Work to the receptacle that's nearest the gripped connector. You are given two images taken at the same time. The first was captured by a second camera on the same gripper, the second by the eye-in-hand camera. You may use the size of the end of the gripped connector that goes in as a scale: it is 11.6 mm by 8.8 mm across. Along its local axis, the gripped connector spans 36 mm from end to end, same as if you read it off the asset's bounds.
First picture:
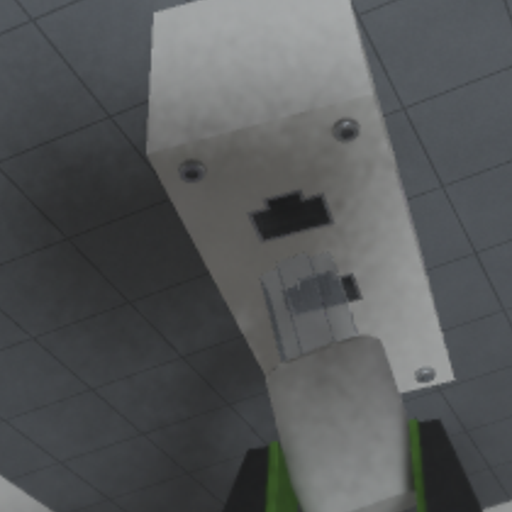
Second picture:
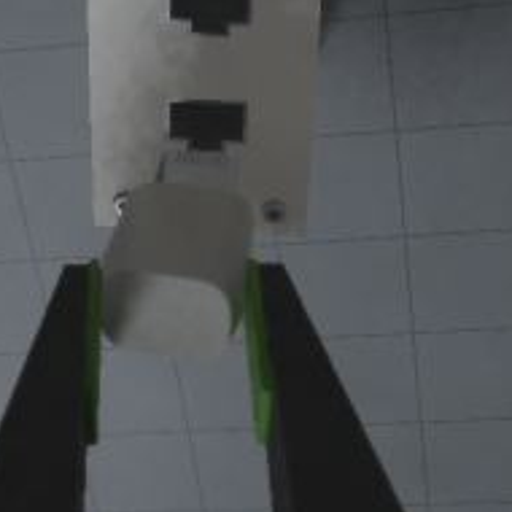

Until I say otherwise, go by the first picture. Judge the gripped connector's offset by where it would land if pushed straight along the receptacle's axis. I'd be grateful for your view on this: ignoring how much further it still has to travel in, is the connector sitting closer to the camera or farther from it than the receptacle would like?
closer
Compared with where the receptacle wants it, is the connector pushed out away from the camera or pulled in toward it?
Pulled in
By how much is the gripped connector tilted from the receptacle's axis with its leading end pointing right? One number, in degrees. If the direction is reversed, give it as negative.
-8.5
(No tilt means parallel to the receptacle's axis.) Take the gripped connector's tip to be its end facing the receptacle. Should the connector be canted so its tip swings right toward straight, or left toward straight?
Right
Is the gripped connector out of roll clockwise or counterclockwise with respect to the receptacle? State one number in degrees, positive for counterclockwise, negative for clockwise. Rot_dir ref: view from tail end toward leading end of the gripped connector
-0.5
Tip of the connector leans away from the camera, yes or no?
No
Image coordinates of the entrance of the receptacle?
x=291, y=218
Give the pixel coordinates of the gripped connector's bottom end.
x=298, y=270
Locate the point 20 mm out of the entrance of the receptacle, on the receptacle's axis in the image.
x=303, y=319
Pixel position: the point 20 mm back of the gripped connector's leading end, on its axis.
x=334, y=394
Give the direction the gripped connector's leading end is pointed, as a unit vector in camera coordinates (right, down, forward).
[-0.27, -0.73, 0.63]
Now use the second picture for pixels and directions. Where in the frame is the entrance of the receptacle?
x=206, y=121
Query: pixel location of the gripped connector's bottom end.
x=202, y=173
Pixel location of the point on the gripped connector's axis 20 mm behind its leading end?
x=184, y=242
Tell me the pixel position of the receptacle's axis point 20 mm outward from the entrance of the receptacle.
x=203, y=207
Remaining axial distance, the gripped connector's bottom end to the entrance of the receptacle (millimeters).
11.6 mm
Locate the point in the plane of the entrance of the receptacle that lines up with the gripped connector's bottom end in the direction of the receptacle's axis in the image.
x=204, y=125
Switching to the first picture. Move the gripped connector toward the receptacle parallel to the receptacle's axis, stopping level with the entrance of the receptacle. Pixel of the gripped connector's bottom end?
x=291, y=214
